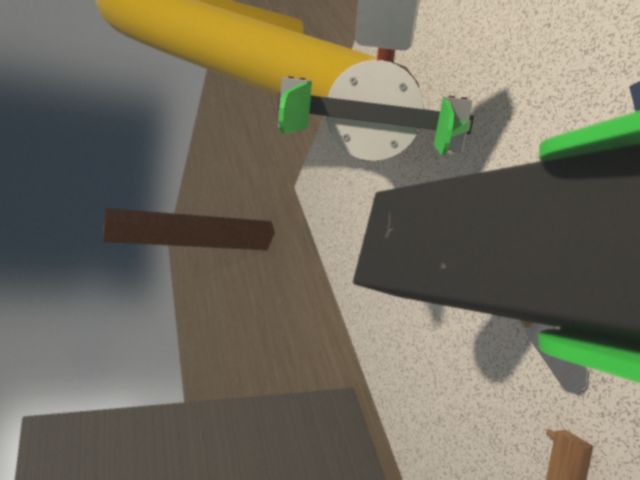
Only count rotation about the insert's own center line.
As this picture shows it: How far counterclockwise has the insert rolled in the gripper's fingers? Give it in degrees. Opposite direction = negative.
-15.8
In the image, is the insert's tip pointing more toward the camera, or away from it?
Away
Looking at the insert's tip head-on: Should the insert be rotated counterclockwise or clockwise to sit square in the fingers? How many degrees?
Clockwise, 15.8 deg
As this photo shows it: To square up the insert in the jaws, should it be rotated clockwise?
No
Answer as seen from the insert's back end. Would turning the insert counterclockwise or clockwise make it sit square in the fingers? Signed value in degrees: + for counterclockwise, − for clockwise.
15.8
